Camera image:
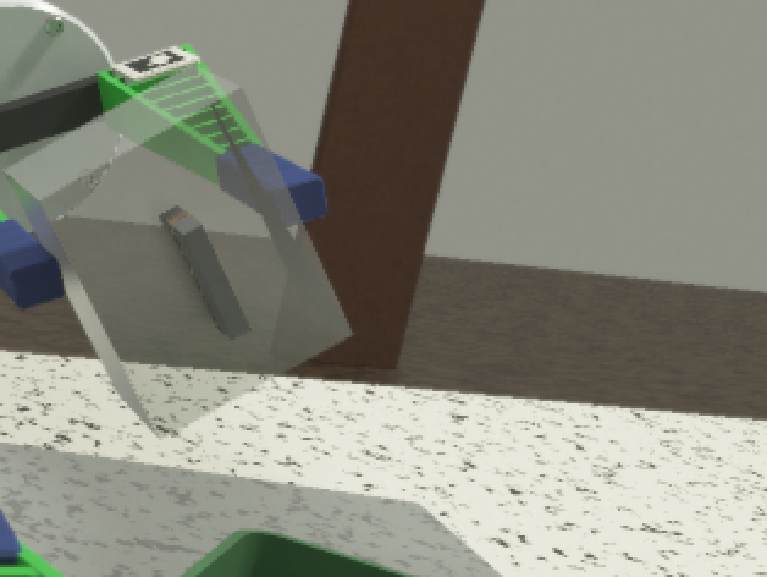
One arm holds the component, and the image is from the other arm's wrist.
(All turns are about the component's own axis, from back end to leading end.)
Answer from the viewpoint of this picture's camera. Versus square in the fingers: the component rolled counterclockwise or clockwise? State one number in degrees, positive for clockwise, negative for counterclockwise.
-13.0
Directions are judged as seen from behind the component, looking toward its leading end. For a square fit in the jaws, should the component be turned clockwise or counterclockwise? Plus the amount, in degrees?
Counterclockwise, 13.0°
